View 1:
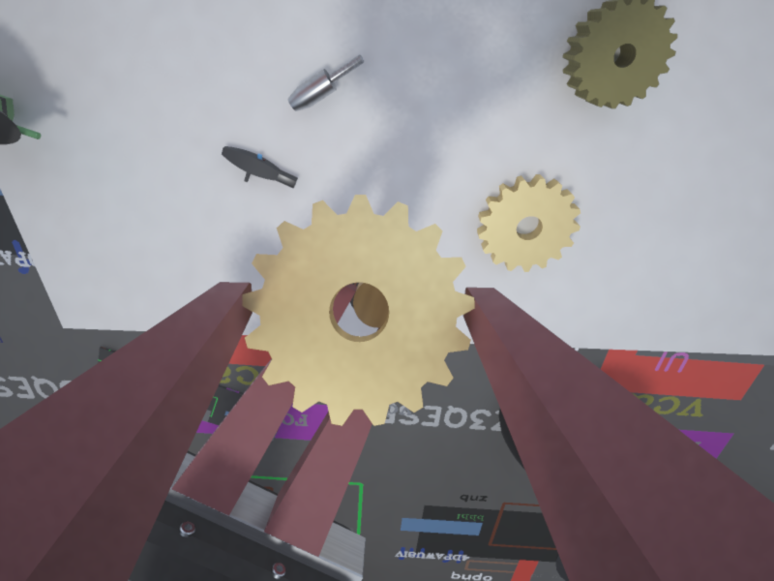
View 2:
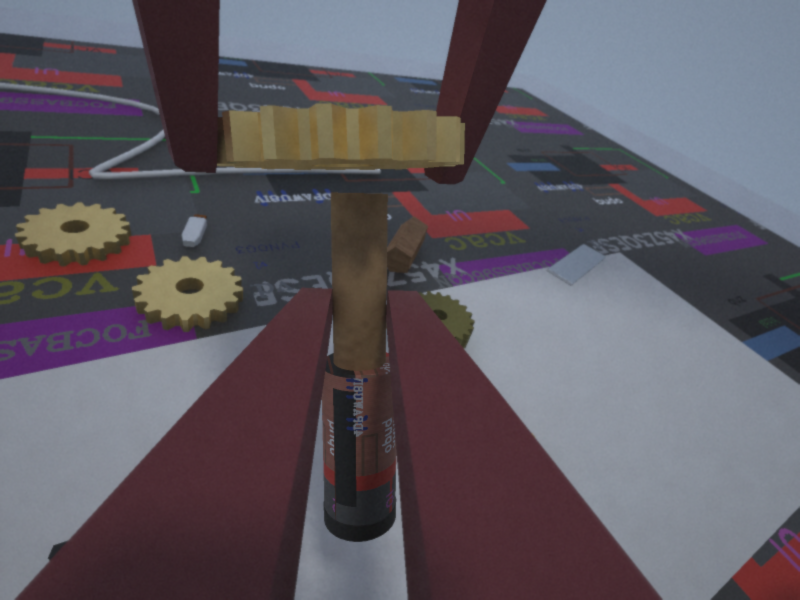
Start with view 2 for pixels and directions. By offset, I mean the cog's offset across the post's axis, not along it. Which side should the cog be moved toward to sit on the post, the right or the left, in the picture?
right

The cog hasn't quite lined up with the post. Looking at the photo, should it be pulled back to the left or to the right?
It should be pulled back to the right.

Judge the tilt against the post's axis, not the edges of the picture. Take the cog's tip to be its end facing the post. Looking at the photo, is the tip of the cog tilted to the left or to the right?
To the right.

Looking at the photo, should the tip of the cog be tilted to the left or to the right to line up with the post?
To the left.

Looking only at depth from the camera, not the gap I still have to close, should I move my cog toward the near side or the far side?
Toward the far side.
